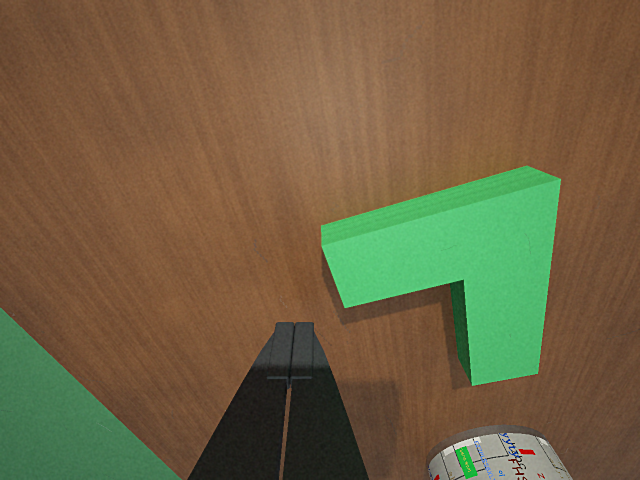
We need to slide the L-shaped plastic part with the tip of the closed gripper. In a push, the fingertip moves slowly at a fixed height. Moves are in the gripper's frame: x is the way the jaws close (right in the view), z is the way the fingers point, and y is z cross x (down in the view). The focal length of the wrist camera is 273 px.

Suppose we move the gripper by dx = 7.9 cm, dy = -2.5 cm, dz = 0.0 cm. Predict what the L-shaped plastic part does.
It slides along with almost no turn.

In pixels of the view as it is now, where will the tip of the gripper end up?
(497, 281)

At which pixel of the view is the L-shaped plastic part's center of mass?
(464, 281)
